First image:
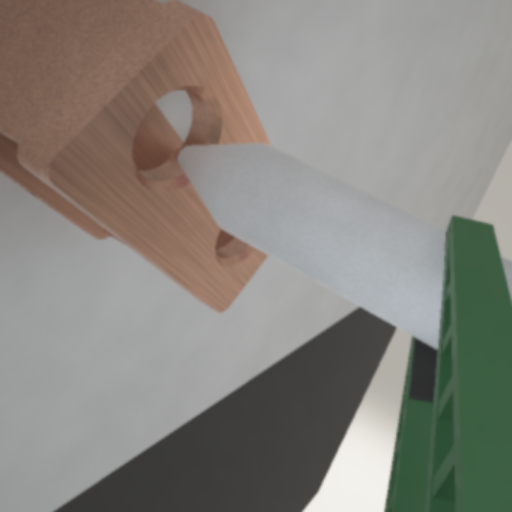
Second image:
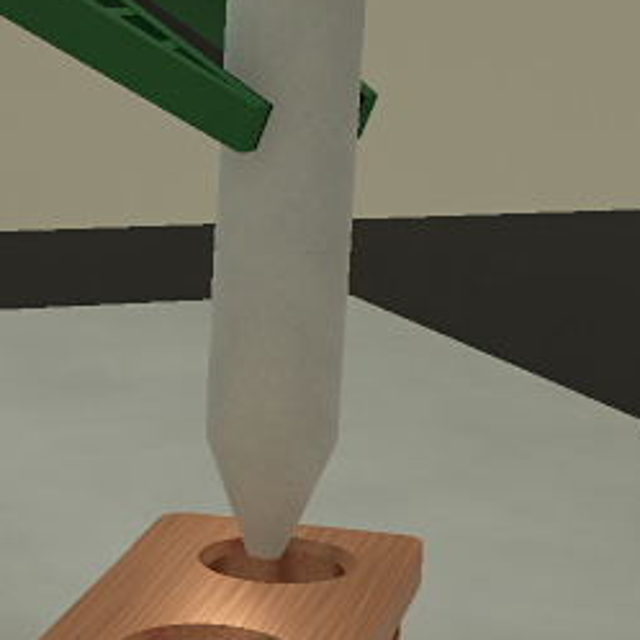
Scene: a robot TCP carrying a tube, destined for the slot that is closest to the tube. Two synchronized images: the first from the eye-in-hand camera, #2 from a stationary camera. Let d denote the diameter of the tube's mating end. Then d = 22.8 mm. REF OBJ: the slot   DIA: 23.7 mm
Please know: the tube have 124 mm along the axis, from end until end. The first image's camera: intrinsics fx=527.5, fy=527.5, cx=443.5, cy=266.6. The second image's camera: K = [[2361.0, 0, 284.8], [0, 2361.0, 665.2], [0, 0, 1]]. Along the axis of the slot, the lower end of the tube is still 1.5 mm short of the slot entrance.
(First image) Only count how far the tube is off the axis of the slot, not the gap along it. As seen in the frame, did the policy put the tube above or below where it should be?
Below

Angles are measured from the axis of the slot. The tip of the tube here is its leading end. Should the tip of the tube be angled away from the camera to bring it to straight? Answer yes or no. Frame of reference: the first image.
no

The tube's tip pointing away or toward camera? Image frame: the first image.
away

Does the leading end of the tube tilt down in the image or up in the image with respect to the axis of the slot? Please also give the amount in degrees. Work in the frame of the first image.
2° down

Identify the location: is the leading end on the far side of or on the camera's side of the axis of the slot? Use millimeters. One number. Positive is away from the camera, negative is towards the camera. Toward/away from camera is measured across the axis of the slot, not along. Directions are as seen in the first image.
3.1

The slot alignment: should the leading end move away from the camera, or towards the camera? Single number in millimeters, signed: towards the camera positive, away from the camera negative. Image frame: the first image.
3.1
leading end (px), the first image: (187, 156)
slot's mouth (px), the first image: (180, 140)
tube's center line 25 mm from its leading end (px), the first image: (265, 196)
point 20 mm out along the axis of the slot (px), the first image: (248, 178)
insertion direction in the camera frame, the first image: [-0.87, -0.48, 0.14]
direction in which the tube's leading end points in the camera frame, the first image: [-0.86, -0.43, 0.28]
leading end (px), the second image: (264, 556)
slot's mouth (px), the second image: (277, 559)
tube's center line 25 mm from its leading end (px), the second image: (272, 410)
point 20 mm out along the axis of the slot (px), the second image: (282, 447)
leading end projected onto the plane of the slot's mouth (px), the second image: (264, 564)
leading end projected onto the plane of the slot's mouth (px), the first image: (183, 154)

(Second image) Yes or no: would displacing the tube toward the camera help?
No
